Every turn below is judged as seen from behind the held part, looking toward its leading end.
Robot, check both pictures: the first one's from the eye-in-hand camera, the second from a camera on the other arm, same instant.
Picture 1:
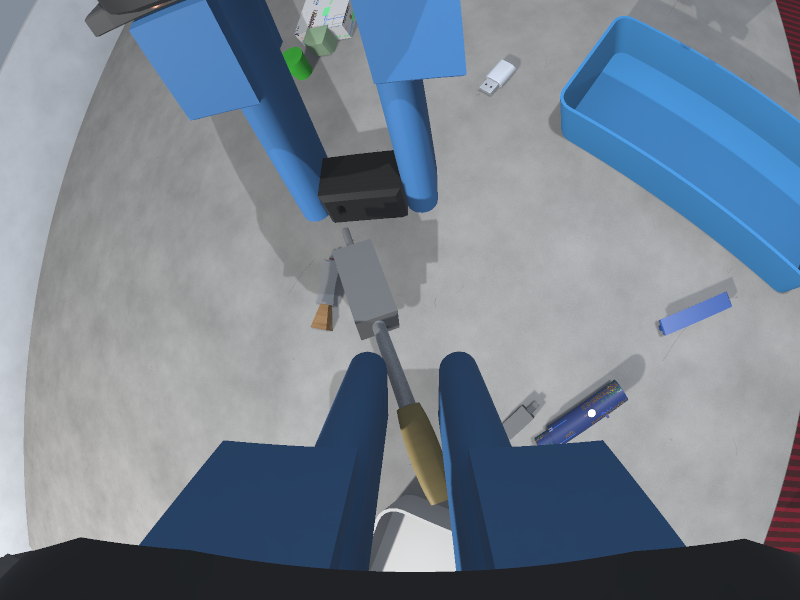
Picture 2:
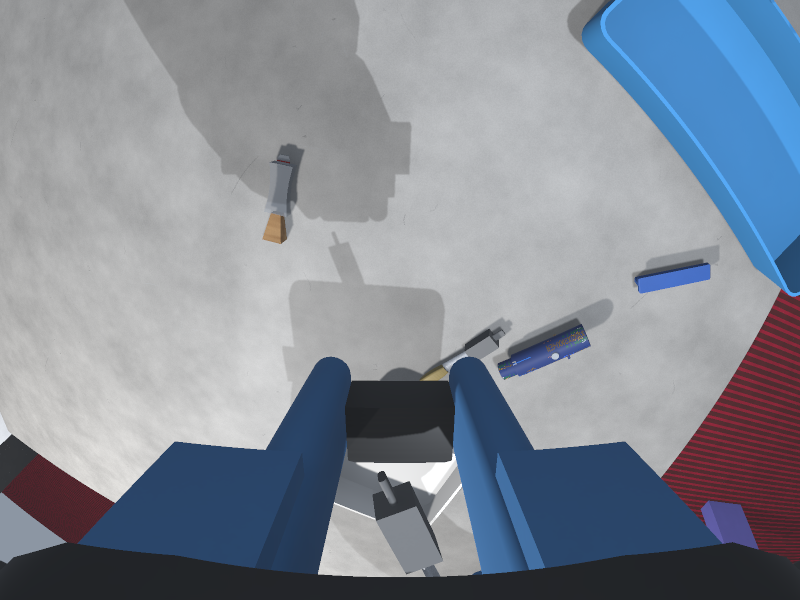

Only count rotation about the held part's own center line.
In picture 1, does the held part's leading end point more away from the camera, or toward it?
Away

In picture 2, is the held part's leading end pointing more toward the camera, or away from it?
Toward

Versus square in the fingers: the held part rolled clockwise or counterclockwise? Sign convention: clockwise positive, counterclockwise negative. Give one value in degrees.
-1
